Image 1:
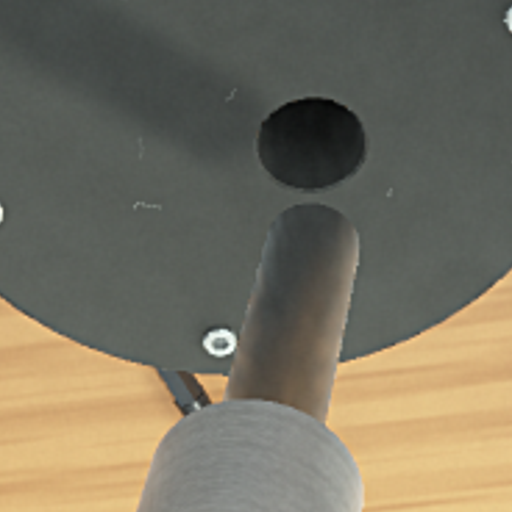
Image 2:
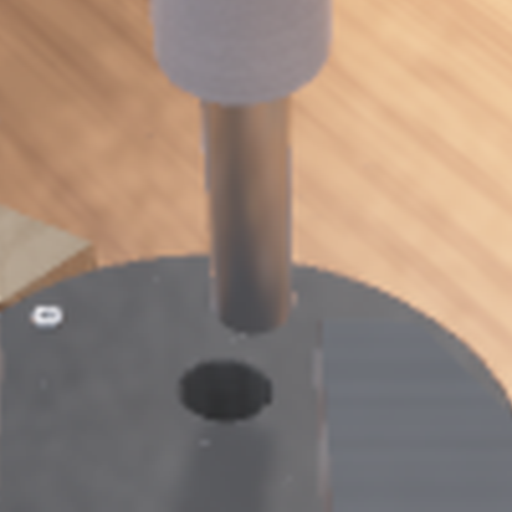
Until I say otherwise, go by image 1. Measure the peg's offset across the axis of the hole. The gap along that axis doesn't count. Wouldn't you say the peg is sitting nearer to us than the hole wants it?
No

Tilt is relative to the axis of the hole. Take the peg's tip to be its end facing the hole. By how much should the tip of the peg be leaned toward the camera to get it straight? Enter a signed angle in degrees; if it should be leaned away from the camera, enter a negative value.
9.2°

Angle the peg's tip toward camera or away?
toward

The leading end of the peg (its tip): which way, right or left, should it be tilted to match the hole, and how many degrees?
Left, 8.1°

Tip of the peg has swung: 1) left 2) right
2

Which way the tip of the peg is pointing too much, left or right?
It points too much to the right.
